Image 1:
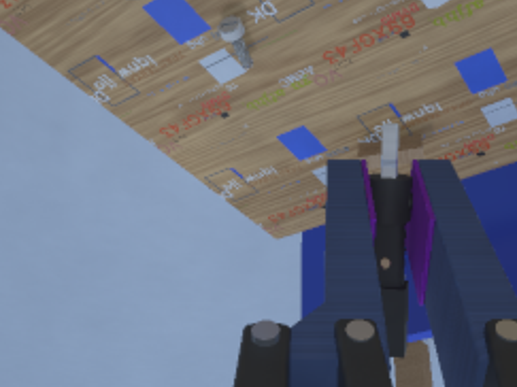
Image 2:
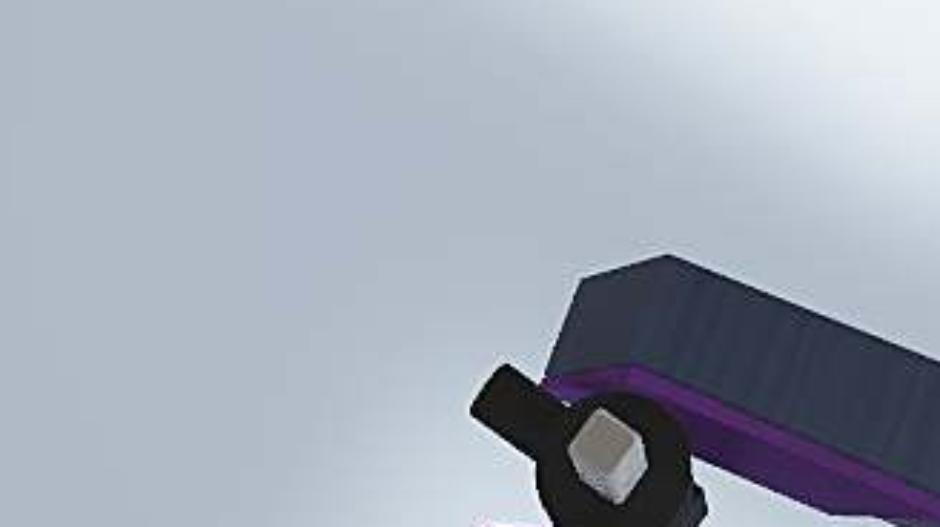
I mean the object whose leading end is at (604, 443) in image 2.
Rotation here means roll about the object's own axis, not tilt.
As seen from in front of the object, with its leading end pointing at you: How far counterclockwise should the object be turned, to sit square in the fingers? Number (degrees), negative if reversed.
15

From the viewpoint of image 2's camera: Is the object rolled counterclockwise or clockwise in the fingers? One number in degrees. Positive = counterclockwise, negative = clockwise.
-15
